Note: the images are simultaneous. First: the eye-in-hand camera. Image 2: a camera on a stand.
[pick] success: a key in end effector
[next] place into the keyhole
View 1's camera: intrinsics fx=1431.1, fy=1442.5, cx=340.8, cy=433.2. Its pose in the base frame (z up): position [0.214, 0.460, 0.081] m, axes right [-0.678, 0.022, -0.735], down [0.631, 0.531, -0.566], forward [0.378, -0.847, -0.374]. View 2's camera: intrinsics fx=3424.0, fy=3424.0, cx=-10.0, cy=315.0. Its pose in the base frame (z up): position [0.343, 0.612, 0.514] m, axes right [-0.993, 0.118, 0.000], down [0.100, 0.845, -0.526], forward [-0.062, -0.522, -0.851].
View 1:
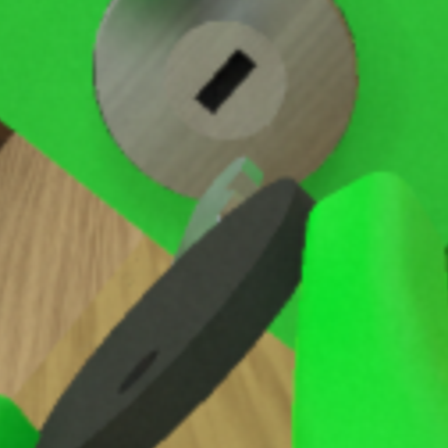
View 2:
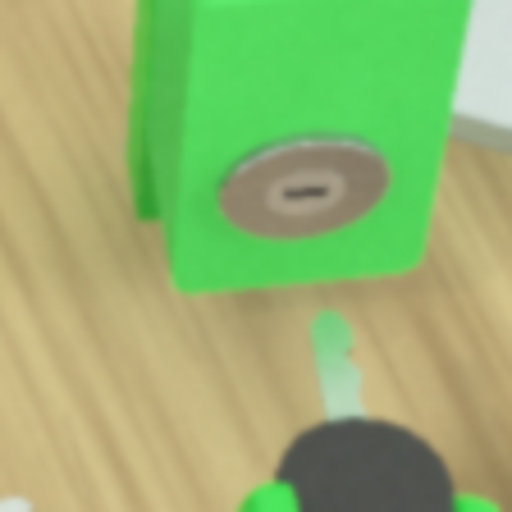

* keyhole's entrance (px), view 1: (225, 81)
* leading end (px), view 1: (235, 176)
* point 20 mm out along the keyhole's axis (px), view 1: (215, 151)
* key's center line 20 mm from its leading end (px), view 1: (205, 257)
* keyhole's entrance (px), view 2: (305, 192)
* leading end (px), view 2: (326, 314)
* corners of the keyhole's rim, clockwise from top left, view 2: (283, 190), (328, 185), (327, 195), (282, 199)
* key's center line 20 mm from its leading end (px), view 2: (347, 416)
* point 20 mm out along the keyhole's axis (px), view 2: (326, 297)
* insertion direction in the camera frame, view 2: [-0.12, -0.84, 0.52]
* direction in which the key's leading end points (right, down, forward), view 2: [-0.11, -0.79, 0.60]
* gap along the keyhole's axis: 22 mm
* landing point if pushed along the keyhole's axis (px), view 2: (303, 201)
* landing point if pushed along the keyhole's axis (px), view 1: (243, 98)
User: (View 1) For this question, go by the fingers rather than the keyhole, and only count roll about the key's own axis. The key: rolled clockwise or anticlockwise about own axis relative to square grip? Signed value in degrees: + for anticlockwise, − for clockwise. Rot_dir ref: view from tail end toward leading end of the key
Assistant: 14
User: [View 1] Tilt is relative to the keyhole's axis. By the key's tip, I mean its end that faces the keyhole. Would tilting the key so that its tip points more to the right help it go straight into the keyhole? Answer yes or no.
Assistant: no
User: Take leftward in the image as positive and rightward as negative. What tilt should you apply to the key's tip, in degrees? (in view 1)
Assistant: 5°
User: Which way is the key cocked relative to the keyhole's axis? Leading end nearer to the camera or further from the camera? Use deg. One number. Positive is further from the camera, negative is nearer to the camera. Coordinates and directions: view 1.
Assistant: 3
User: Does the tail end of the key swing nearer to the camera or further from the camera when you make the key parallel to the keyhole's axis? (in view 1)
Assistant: further
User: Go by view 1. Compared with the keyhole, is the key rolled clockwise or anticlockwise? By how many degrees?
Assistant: clockwise, 3°
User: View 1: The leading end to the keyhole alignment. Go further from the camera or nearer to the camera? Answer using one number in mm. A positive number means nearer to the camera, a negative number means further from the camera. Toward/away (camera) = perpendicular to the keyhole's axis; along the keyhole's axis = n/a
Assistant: 1
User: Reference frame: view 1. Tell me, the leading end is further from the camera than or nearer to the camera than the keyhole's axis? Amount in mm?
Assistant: further, 1 mm
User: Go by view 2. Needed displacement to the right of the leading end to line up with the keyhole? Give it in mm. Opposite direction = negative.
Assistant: 1
